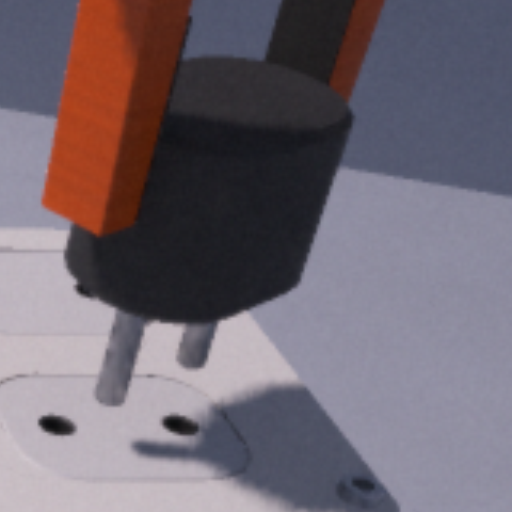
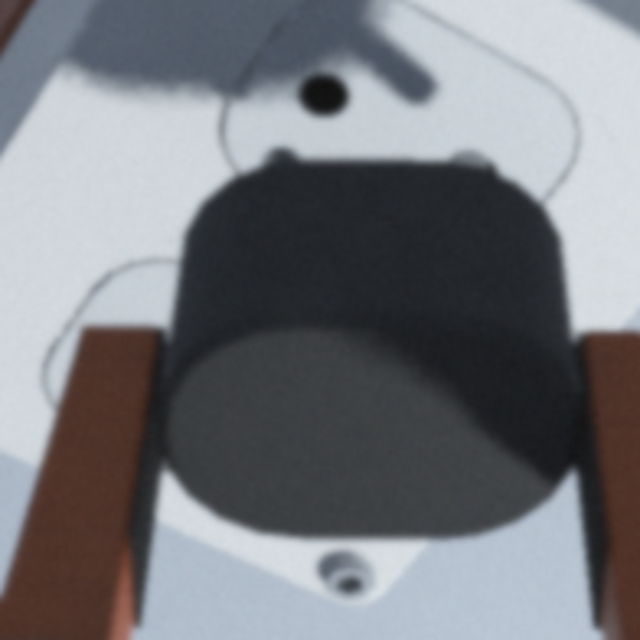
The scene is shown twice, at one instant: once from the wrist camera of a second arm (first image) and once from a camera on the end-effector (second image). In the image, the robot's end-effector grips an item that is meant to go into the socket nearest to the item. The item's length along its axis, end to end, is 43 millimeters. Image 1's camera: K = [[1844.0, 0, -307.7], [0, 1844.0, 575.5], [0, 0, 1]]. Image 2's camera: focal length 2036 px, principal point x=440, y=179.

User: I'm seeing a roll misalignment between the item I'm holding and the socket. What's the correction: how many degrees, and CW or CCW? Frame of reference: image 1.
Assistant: 32° CW
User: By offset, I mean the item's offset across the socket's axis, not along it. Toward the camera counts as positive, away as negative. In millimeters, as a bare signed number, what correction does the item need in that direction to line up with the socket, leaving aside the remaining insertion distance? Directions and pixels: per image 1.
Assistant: 2
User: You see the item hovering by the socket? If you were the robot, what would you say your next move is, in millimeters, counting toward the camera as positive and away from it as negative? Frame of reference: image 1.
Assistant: +2 mm
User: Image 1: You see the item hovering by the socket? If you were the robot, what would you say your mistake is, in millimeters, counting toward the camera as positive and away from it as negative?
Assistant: -2 mm
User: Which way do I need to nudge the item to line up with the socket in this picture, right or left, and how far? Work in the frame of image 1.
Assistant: Left, 3 mm
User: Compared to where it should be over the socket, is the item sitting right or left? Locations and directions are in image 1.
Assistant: right
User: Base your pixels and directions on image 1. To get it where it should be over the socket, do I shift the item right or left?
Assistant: left
